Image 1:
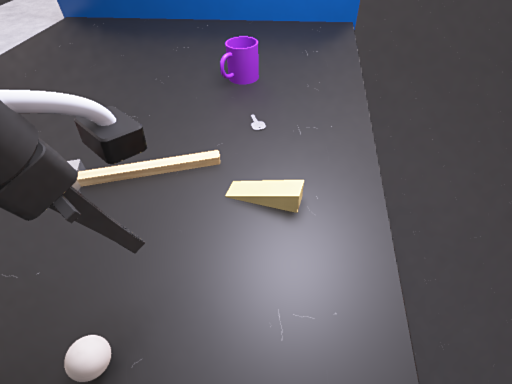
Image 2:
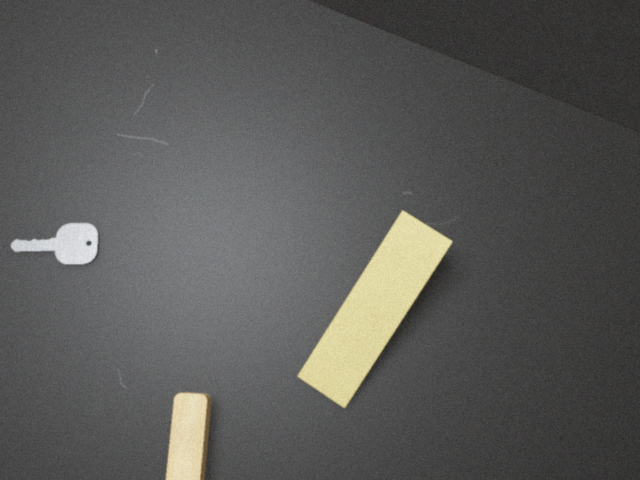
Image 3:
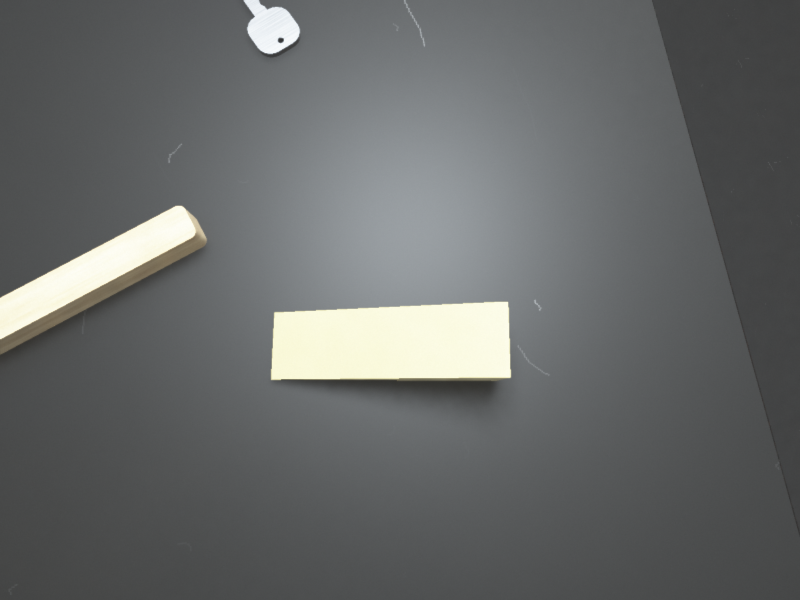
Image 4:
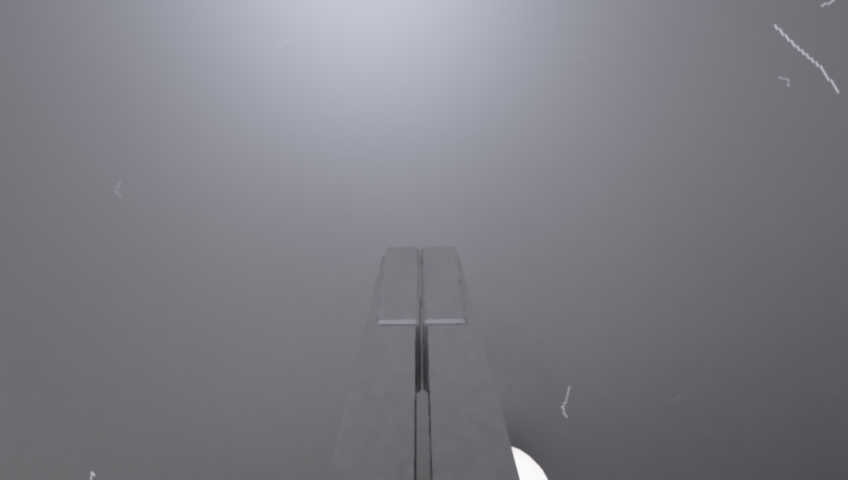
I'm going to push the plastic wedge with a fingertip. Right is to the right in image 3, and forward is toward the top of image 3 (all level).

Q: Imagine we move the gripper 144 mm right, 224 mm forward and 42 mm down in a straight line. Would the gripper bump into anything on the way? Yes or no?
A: No
